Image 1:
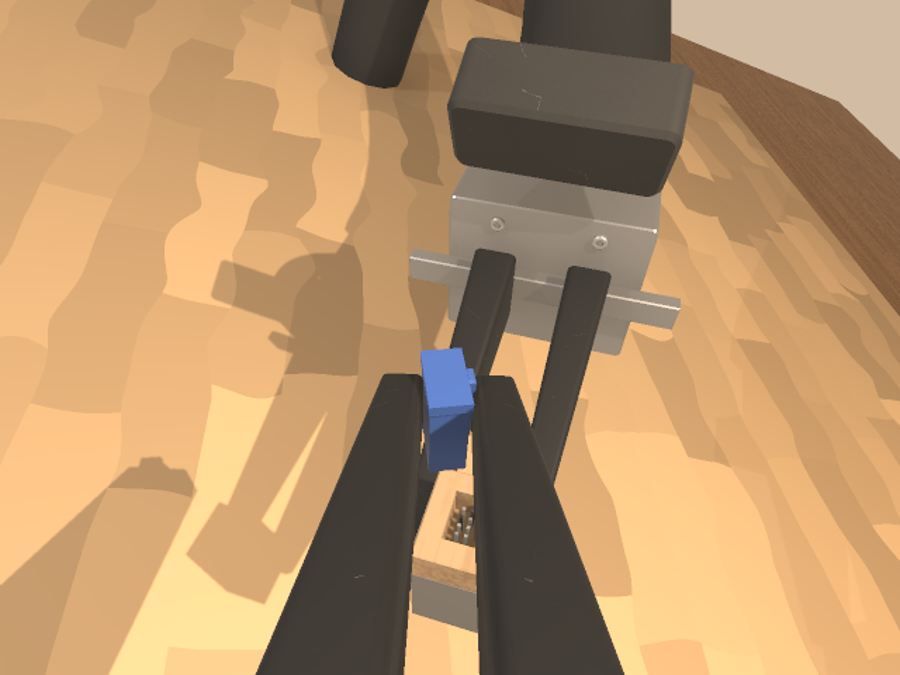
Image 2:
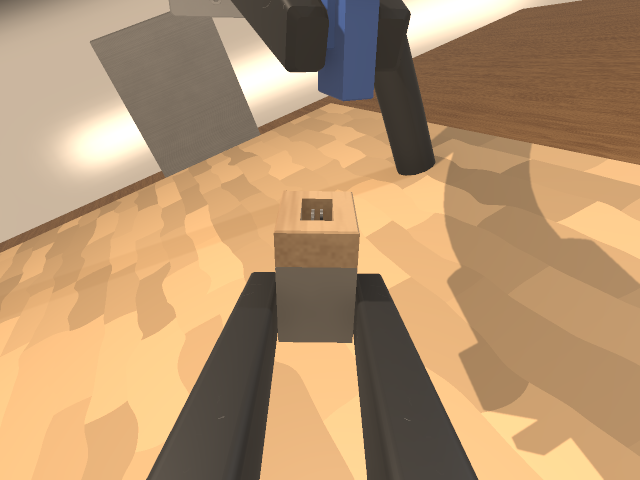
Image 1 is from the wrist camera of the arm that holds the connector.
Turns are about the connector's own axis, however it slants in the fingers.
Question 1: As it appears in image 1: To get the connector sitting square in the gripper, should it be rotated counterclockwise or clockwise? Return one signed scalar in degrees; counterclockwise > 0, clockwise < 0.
-9

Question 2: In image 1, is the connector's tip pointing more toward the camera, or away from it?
Away
